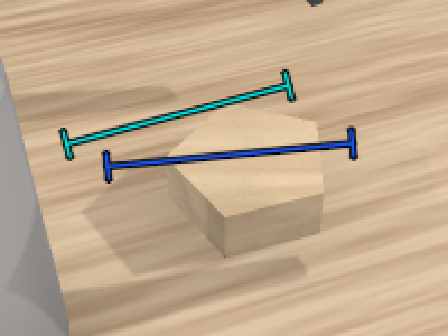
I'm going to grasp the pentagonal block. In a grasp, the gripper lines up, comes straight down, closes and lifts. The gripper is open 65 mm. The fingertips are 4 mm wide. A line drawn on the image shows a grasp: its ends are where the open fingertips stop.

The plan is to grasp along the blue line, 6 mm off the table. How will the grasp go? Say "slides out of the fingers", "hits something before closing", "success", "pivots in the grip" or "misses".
success
